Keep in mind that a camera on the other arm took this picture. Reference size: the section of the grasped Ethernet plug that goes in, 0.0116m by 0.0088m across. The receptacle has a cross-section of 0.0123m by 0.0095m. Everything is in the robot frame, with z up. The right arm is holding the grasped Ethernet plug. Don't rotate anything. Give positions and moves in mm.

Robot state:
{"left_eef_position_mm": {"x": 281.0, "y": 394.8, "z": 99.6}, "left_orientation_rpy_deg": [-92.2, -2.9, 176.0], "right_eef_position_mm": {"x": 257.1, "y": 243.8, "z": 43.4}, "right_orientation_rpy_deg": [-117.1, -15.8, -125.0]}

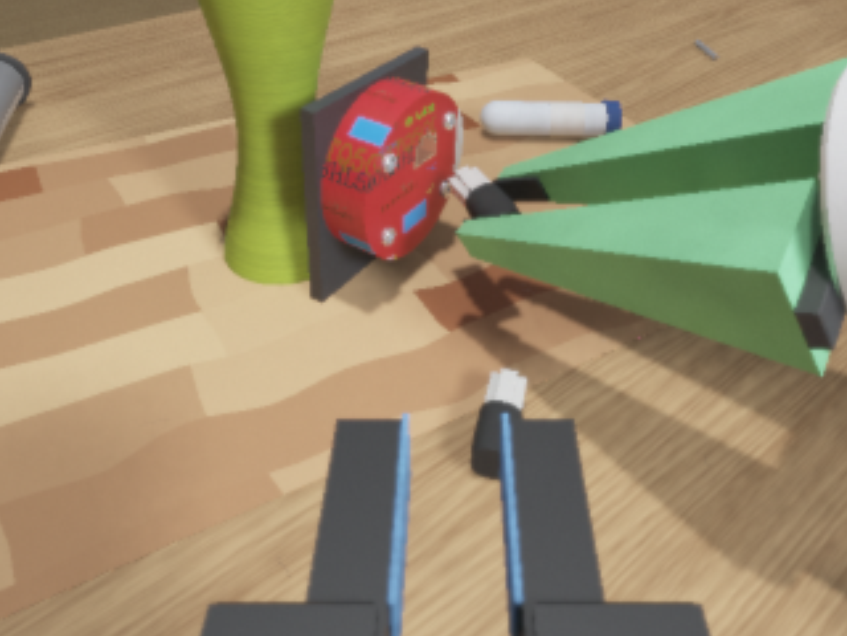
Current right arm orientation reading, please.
[-117.1, -15.8, -125.0]
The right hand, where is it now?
{"x": 257.1, "y": 243.8, "z": 43.4}
